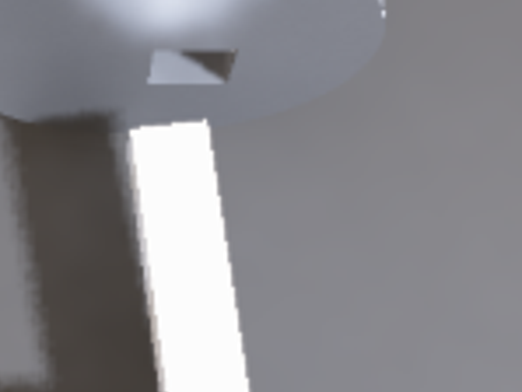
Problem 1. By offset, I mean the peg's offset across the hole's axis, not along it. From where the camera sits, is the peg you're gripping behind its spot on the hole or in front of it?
Behind
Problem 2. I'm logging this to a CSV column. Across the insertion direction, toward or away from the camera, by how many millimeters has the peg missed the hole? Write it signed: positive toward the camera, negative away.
-4
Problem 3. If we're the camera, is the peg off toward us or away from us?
away from us
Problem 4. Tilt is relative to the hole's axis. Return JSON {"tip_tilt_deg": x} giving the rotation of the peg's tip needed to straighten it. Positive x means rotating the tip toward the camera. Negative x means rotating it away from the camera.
{"tip_tilt_deg": -5.4}
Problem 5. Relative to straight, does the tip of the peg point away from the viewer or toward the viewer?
toward
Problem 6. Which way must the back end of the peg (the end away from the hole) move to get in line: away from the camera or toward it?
Toward it
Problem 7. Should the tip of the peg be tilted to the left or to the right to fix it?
The tip should be tilted to the right.
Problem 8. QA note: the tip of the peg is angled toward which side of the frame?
Left
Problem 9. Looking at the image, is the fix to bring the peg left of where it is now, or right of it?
The fix is to bring it right.
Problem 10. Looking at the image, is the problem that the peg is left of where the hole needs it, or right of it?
It's left of it.
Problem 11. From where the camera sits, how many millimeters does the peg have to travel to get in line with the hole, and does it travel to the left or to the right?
3 mm, to the right
